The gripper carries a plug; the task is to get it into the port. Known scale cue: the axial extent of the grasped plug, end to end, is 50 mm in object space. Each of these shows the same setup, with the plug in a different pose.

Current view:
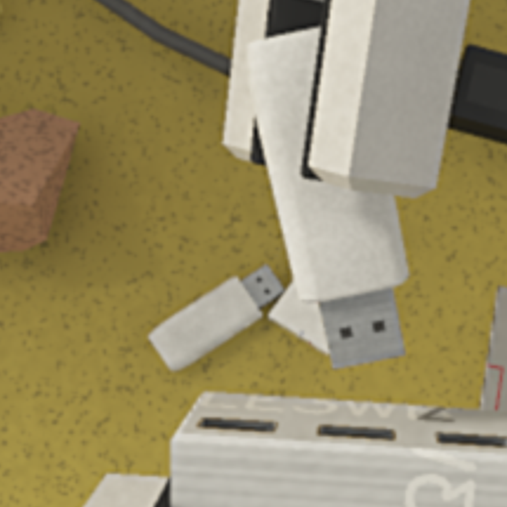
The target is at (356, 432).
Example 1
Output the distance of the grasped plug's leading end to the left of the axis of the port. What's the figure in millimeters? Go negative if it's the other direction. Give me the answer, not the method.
-1.3

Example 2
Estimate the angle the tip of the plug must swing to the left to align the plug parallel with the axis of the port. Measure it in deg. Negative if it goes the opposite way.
15

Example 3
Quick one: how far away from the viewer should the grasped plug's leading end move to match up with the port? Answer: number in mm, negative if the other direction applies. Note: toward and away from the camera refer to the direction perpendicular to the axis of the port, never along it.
1.4

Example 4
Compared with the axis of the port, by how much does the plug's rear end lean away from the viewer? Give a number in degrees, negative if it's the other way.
-4

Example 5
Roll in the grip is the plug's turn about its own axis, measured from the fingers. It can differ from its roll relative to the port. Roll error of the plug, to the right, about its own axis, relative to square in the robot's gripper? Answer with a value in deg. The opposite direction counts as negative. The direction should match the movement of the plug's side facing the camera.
-30

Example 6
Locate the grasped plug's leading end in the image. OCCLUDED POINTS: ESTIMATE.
(369, 358)

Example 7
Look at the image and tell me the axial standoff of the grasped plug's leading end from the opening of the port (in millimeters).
13.5 mm

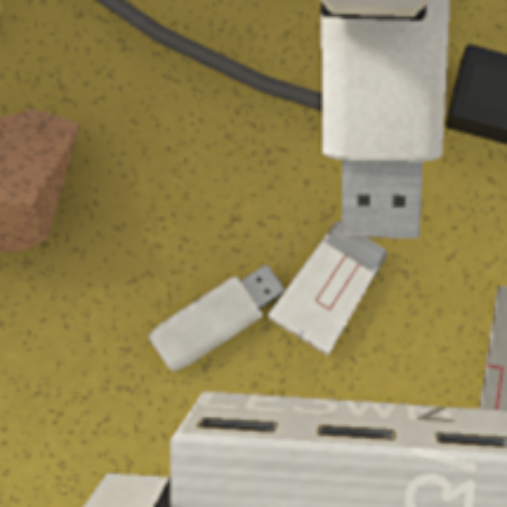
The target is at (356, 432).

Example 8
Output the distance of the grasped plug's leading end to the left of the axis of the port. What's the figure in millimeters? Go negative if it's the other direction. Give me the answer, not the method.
-1.7

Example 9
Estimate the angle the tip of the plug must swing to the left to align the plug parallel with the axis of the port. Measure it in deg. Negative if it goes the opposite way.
3

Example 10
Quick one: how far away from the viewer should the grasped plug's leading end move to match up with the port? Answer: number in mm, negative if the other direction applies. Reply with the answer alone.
2.3

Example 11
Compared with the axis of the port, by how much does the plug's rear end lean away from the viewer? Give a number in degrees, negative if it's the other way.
-7

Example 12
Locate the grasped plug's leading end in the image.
(380, 234)

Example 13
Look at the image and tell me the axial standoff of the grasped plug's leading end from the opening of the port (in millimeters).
33.8 mm

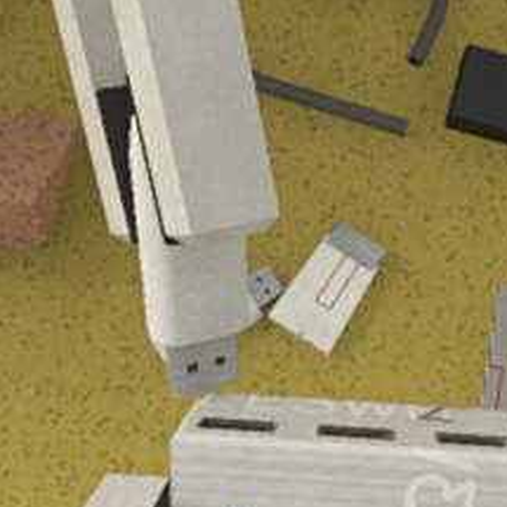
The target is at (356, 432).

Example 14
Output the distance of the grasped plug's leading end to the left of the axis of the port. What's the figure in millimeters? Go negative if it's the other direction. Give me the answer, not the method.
27.3

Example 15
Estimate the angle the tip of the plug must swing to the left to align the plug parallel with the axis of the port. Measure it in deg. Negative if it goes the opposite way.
2

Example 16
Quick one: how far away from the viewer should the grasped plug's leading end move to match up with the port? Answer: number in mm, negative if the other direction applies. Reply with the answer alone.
-19.4

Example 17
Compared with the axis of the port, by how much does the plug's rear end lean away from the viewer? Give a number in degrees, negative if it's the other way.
-16

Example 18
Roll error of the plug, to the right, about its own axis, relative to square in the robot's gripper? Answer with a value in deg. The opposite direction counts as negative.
-2

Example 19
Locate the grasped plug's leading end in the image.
(203, 384)

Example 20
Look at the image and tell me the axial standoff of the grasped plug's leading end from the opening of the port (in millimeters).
1.5 mm

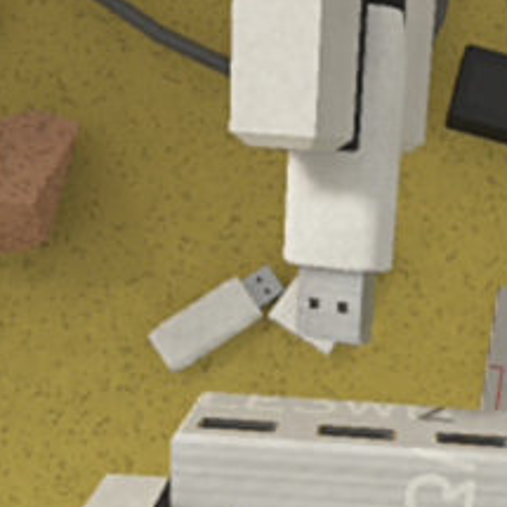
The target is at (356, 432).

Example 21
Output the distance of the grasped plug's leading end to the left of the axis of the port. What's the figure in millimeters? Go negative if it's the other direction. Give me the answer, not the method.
4.8

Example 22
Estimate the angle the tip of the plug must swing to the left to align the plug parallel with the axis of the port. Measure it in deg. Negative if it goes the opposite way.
0

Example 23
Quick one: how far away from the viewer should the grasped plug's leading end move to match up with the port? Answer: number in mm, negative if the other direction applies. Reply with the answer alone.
-0.4

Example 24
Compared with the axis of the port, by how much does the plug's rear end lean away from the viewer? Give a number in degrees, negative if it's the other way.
3

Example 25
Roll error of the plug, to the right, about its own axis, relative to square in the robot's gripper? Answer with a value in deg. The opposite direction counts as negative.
0

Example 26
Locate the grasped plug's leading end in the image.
(333, 338)

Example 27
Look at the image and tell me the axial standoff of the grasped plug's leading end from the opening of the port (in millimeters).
16.0 mm

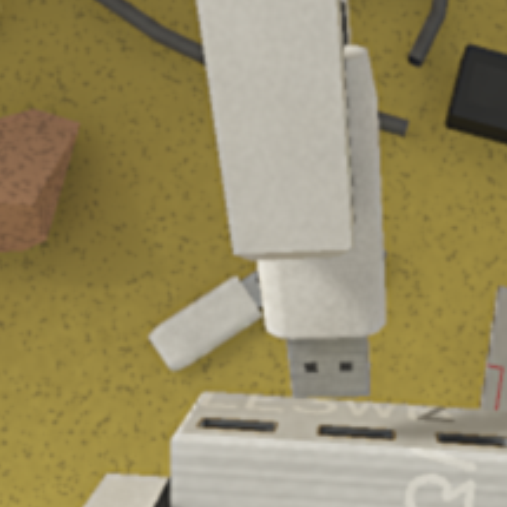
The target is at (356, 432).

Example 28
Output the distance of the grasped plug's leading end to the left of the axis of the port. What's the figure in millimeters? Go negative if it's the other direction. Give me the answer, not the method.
4.4

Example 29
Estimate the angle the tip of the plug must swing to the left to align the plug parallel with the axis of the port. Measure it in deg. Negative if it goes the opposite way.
6

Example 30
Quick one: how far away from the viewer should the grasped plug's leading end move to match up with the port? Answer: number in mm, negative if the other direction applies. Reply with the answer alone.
8.4

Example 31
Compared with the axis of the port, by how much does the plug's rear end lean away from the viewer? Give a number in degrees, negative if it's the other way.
-17

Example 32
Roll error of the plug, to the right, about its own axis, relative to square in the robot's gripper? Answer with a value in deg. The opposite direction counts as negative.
-1

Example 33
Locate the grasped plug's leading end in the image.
(332, 390)

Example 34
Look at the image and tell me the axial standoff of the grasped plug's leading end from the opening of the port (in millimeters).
9.9 mm
